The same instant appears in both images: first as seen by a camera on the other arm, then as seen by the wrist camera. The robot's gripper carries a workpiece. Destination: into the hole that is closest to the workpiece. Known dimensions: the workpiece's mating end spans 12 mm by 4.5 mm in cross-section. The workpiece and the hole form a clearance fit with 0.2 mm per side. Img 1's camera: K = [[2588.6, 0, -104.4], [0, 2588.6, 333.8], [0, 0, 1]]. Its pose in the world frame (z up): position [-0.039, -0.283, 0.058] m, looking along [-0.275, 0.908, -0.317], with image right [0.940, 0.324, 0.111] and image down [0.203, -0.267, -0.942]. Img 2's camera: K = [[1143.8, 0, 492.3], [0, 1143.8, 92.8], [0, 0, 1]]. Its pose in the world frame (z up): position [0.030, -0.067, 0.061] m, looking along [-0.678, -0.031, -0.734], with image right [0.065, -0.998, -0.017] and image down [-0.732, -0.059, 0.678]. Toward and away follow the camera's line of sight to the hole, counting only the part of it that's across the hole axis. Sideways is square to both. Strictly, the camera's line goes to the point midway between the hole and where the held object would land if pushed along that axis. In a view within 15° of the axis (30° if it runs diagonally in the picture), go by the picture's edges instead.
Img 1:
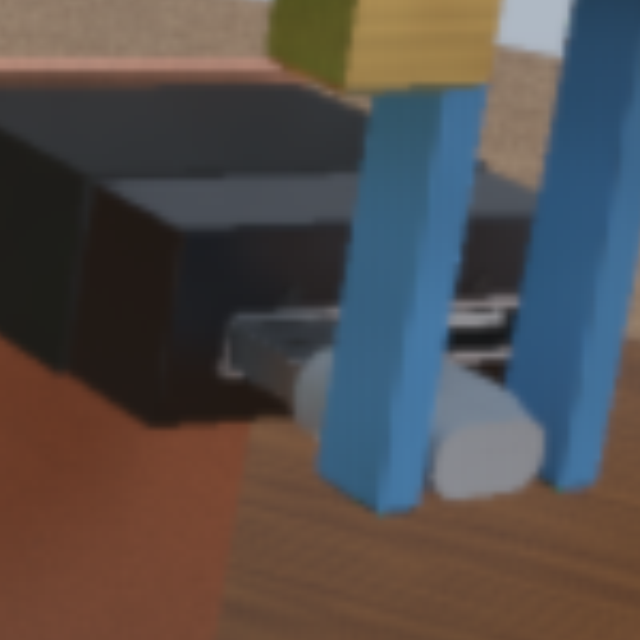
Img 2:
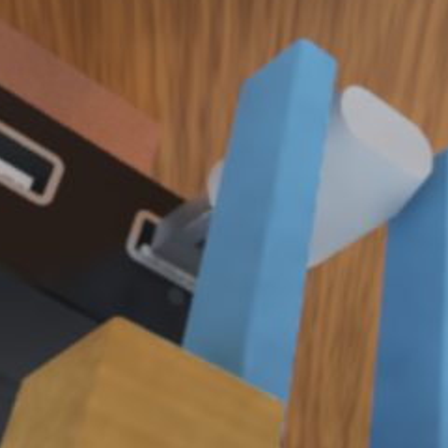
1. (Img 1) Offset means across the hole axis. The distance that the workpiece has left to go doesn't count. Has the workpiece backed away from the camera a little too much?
No
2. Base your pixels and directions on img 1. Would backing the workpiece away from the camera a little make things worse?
No
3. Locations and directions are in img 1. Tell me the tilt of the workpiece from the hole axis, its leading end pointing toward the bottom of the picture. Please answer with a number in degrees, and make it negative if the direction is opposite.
0
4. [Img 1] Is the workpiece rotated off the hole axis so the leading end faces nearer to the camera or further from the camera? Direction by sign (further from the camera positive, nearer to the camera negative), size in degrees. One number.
0
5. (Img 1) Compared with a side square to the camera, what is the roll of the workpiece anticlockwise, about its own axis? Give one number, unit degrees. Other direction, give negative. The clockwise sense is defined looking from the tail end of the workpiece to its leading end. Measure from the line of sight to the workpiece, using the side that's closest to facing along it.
+28
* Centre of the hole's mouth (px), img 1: (283, 343)
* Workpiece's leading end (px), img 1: (284, 343)
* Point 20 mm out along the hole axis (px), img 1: (408, 415)
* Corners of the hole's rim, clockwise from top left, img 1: (235, 323), (337, 316), (329, 362), (228, 369)
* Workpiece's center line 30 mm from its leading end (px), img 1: (481, 454)
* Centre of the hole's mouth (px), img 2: (184, 260)
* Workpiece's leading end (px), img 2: (196, 262)
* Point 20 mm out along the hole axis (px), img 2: (300, 179)
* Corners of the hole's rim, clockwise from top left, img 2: (144, 216), (231, 269), (223, 302), (133, 250)
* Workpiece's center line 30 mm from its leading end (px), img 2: (380, 137)
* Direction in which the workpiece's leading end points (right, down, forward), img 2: [-0.73, 0.49, 0.47]
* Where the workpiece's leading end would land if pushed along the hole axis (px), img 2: (189, 267)
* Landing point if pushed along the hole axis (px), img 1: (276, 339)
